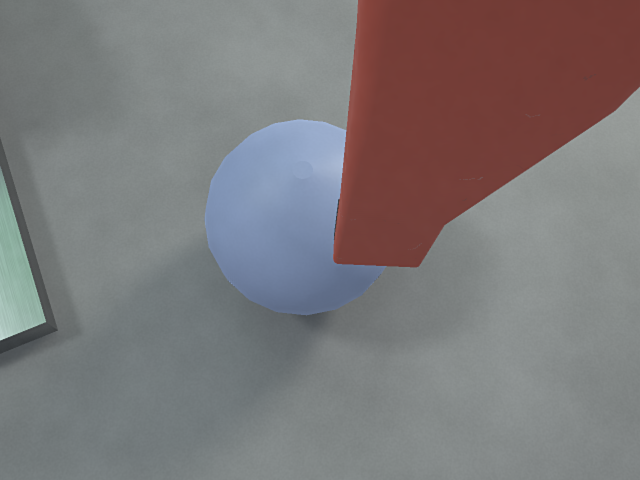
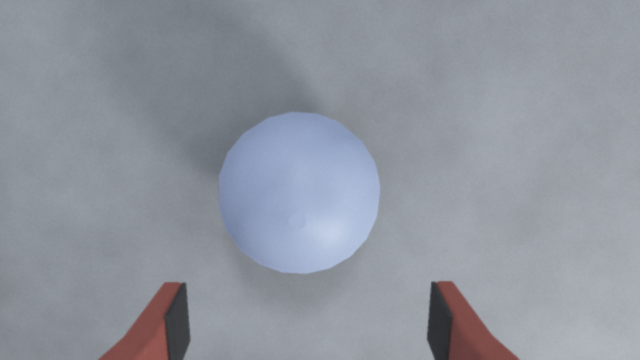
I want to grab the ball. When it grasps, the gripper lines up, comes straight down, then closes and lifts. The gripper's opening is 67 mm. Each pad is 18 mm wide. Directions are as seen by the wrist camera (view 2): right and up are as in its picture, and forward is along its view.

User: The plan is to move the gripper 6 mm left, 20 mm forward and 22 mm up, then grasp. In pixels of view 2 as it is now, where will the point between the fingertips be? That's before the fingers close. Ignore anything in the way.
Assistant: (292, 226)

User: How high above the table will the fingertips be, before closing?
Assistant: 60 mm

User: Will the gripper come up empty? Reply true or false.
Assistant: true
